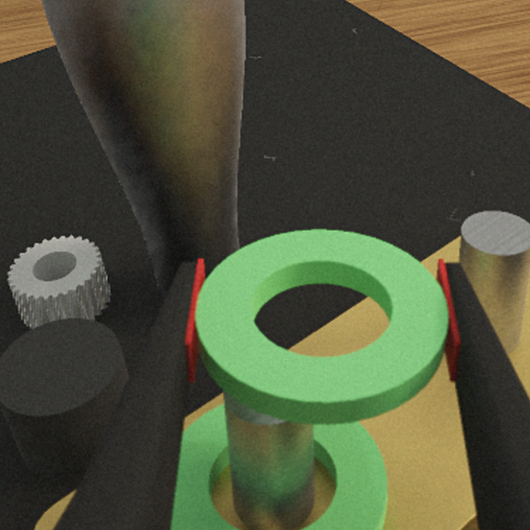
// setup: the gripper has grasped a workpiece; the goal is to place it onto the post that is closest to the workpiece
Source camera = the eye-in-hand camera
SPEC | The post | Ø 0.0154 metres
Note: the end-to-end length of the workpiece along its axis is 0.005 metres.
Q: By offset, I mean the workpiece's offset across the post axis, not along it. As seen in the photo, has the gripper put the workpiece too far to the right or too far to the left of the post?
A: It has put it too far to the right.
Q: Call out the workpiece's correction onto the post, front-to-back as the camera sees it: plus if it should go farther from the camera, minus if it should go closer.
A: -5 mm
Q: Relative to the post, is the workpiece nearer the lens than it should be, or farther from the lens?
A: Farther
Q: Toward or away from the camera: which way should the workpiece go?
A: Toward the camera
